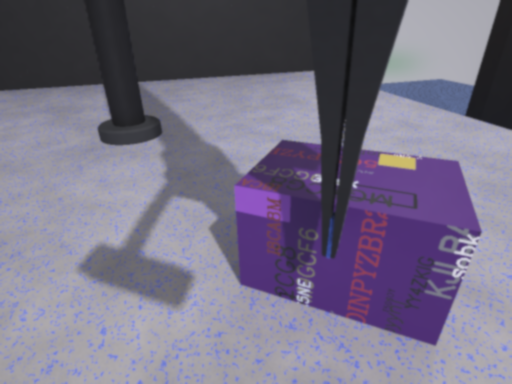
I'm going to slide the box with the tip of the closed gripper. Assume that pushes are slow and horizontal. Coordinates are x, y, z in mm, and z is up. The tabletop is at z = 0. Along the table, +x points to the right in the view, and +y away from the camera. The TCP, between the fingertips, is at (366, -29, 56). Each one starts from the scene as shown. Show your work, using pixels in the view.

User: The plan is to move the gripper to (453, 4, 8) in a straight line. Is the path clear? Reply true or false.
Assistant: Path of the gripper's tip: (329, 254) to (451, 277)
Height above the table: 56 mm to 8 mm
After 22 mm, a finger hits the box at (383, 212).
Answer: false

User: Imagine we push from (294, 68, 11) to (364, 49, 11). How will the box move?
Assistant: Center of mass: (345, 224)
Path: (208, 220) to (297, 232)
Looking along the push, its line passes 20 mm left of the center of mass.
Pushing on the left turns it clockwise.
Answer: It slides, and turns clockwise by about 5° (seen from above).

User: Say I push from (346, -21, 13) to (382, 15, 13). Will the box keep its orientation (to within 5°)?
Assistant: Center of mass: (345, 224)
Path: (281, 306) to (333, 260)
The line of the push goes through the center of mass.
That leaves almost no lever to turn it.
Answer: Yes
